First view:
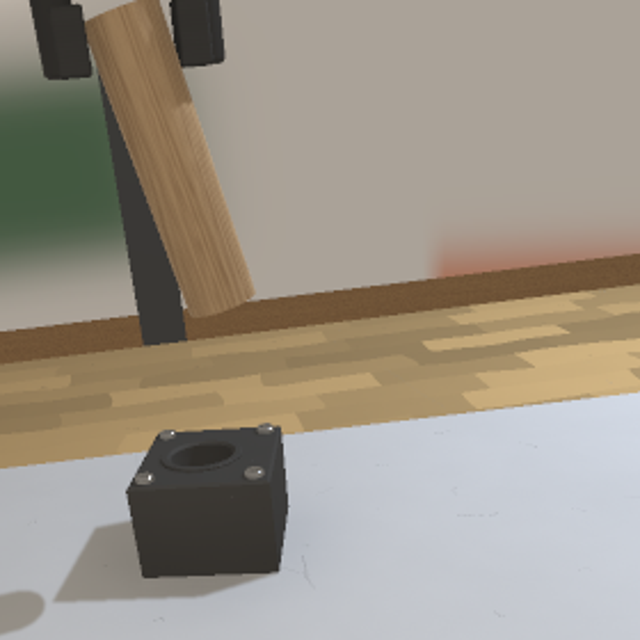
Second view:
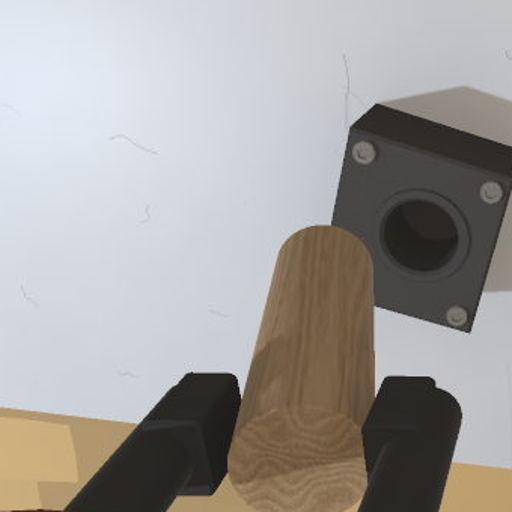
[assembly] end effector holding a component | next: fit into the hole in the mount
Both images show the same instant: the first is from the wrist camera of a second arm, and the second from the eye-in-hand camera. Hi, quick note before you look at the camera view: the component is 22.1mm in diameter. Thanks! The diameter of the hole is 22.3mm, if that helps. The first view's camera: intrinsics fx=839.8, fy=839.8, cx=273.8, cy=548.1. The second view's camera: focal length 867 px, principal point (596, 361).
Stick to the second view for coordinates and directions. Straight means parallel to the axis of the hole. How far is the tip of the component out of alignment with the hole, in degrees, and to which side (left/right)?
13 degrees, left
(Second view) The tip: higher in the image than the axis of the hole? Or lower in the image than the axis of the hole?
Higher
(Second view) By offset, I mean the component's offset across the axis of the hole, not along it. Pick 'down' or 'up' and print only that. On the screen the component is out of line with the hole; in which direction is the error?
up
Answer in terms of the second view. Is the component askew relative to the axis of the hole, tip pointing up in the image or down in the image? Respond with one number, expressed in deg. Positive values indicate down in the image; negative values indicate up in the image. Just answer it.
-1
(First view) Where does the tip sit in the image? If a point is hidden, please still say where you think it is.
(222, 303)
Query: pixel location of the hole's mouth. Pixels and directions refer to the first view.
(201, 453)
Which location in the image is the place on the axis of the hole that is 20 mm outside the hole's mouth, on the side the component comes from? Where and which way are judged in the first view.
(193, 398)
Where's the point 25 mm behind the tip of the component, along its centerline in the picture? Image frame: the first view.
(194, 223)
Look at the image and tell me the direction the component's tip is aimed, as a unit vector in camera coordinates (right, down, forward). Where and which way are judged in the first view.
[0.31, 0.82, 0.48]
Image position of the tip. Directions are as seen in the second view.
(325, 269)
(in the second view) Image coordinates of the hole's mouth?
(420, 237)
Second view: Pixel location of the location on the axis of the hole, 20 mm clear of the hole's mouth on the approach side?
(407, 262)
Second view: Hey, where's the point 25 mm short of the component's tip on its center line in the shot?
(320, 313)
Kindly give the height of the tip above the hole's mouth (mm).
52.7 mm
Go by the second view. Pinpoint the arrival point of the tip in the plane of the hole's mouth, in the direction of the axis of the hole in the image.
(374, 203)
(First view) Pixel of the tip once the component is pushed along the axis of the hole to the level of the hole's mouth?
(241, 457)
